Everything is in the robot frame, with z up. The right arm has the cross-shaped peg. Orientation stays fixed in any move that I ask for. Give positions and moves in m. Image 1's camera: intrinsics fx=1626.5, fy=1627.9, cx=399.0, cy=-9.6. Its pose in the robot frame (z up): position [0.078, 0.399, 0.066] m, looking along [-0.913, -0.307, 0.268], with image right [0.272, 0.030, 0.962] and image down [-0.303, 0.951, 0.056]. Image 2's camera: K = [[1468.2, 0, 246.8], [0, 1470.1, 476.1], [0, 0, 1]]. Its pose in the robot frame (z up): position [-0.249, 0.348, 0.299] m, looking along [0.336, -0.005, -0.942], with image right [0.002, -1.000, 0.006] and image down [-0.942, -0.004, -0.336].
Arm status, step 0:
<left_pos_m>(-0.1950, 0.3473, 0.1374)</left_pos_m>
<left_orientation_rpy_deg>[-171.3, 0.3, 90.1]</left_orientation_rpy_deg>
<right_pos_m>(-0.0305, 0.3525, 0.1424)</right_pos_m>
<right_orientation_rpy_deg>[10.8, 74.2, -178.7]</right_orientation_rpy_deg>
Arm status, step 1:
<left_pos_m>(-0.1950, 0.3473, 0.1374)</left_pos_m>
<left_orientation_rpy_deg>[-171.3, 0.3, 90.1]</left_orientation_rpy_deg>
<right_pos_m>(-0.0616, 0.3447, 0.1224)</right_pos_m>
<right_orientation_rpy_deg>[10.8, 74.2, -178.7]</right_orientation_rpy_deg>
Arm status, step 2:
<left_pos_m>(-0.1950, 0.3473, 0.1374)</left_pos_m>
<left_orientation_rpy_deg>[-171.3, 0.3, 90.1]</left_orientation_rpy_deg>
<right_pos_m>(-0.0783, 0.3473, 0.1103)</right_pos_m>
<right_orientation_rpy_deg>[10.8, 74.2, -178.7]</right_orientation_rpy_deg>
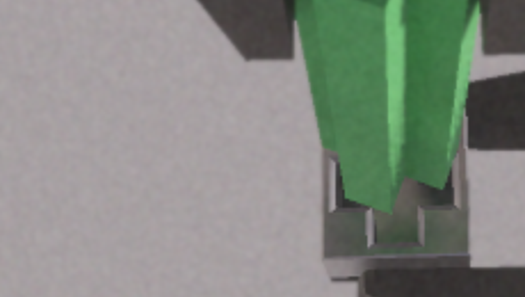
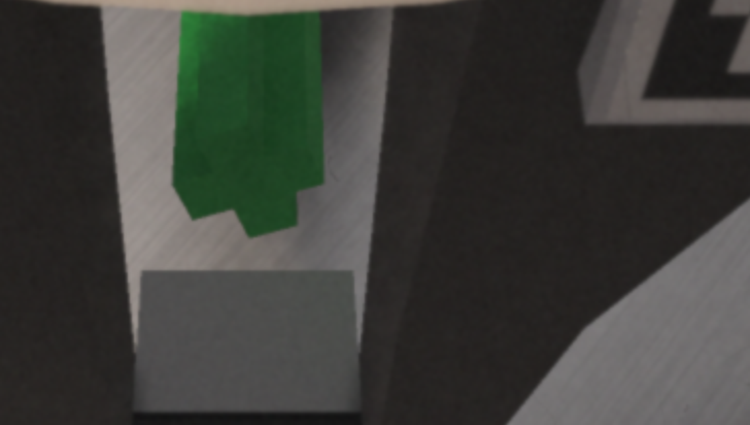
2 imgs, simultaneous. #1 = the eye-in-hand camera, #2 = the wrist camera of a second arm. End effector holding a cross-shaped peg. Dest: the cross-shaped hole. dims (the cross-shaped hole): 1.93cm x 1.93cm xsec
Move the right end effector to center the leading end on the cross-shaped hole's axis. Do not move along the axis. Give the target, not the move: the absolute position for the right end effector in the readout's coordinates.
(-0.0783, 0.3474, 0.1103)

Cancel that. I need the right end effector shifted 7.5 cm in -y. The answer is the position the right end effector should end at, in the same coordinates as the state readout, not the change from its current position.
(-0.0783, 0.2723, 0.1103)
